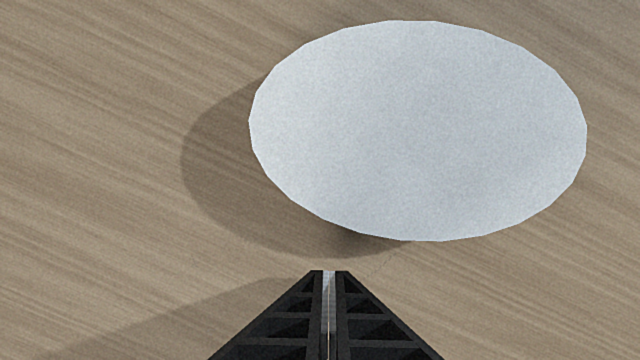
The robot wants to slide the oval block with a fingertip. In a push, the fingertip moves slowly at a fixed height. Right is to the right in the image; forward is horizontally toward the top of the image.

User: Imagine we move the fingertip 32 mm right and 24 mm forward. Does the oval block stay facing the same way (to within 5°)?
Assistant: No
